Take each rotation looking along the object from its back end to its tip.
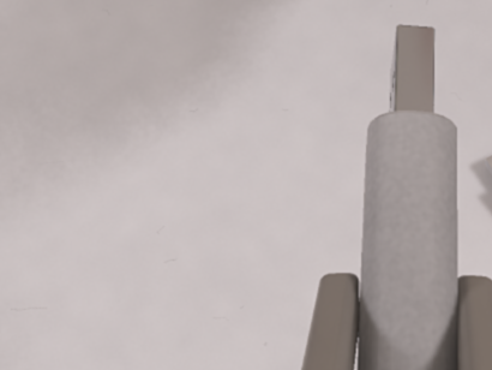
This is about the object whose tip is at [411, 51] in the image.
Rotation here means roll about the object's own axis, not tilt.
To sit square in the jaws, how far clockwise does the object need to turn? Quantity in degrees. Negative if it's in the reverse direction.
-5
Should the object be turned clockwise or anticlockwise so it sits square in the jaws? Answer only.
Anticlockwise
